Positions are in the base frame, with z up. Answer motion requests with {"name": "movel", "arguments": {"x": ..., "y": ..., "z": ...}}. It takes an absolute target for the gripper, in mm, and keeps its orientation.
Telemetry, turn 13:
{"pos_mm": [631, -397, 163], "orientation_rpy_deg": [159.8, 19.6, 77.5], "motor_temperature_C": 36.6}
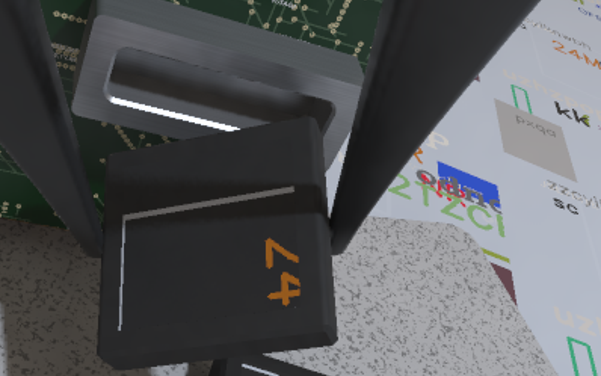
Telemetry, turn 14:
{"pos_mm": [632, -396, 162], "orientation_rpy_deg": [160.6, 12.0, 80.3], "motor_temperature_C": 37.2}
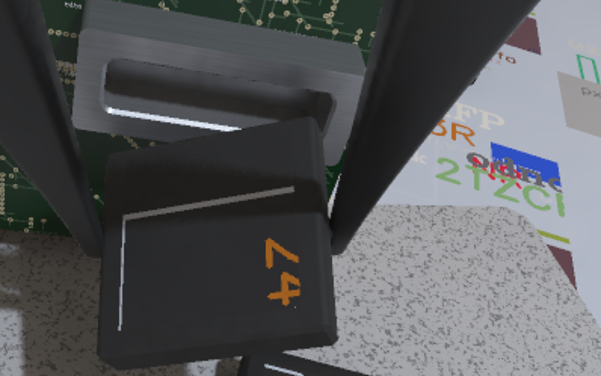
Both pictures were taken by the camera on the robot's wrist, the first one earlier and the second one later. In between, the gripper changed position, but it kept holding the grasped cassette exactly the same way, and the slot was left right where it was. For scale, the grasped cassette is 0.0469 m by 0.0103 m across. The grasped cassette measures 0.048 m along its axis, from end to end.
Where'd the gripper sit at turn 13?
[631, -397, 163]
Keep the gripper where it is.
{"name": "movel", "arguments": {"x": 632, "y": -396, "z": 162}}
